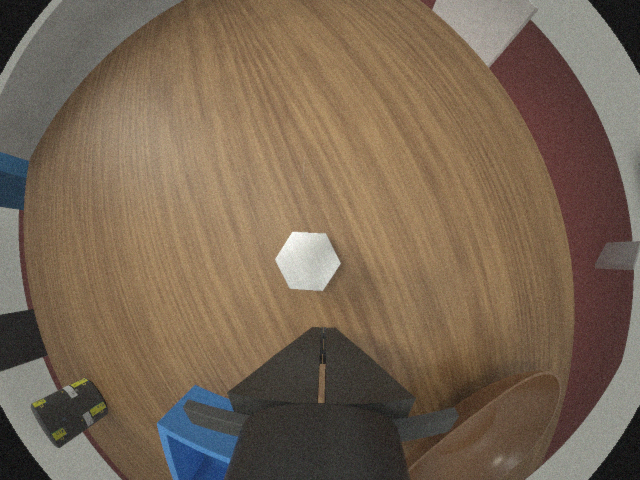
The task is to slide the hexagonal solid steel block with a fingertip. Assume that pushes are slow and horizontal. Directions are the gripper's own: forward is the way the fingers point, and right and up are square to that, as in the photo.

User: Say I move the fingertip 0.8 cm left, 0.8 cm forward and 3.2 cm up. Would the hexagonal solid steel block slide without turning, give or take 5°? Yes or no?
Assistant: Yes
